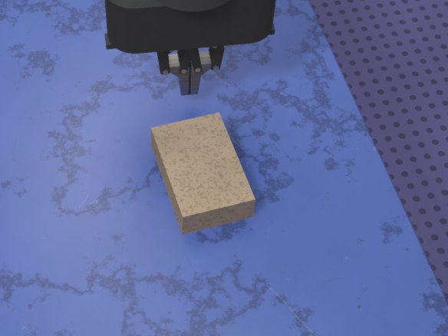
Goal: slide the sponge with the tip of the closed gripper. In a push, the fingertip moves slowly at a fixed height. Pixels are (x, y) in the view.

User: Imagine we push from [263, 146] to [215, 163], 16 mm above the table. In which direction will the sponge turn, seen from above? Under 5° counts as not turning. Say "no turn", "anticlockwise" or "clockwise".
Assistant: no turn
